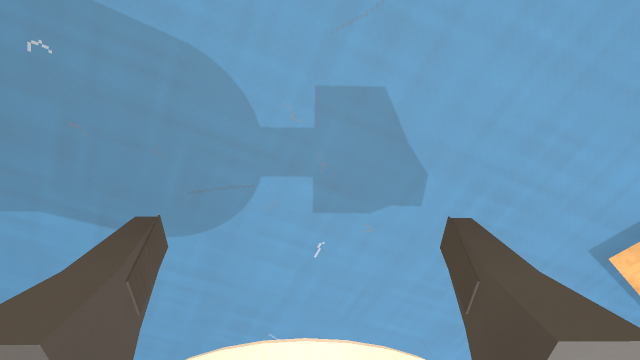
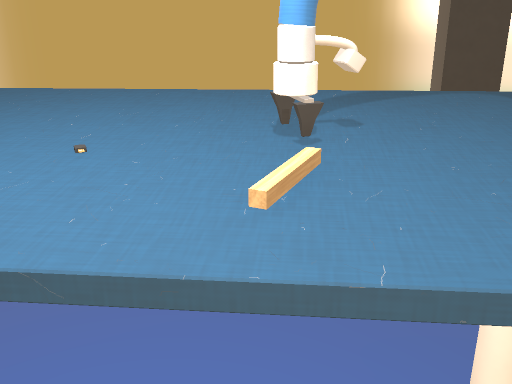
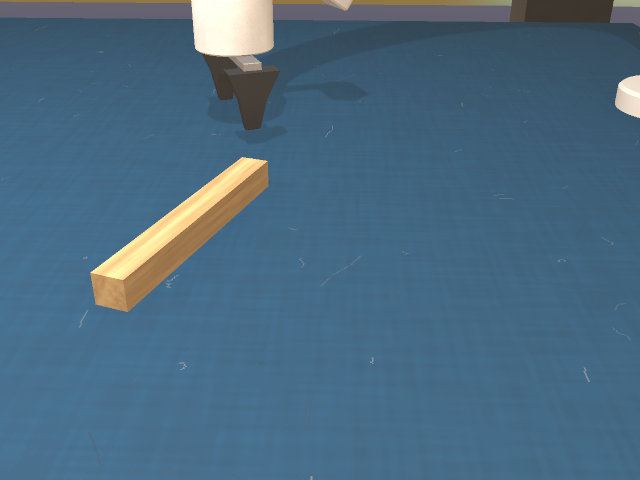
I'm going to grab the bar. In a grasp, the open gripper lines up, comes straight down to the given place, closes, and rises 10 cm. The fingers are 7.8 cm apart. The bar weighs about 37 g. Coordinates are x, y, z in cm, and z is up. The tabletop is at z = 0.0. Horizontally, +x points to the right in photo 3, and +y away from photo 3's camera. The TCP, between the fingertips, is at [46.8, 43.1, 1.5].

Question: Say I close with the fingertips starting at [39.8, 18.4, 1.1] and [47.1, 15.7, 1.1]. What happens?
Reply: It's held firmly, and lifts cleanly.
